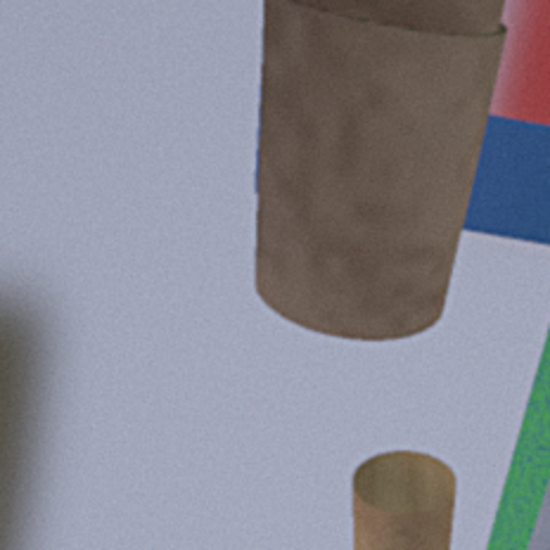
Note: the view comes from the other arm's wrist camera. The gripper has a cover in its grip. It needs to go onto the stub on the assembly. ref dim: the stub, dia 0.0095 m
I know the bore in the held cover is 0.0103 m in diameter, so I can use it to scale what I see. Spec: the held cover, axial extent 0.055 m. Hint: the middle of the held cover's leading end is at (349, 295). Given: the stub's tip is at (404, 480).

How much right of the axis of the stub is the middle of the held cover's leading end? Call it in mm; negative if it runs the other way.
-4.6
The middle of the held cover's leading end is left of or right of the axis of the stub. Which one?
Left
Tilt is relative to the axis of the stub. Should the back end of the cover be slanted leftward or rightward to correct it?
It should be slanted leftward.
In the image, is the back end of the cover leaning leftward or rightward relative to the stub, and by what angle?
Rightward, 9°
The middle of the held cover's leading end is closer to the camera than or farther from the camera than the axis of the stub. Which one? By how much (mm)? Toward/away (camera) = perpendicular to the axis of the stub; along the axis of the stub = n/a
0.5 mm farther
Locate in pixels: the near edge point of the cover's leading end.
(346, 341)
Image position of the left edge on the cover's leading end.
(255, 281)
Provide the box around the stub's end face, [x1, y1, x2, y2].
[352, 450, 456, 513]
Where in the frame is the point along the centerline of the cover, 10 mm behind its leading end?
(369, 147)
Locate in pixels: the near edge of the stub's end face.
(405, 513)
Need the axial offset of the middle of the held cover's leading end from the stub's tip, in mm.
16.8
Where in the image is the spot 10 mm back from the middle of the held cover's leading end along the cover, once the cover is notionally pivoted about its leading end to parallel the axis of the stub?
(346, 144)
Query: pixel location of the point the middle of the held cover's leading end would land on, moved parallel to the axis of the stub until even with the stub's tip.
(353, 477)
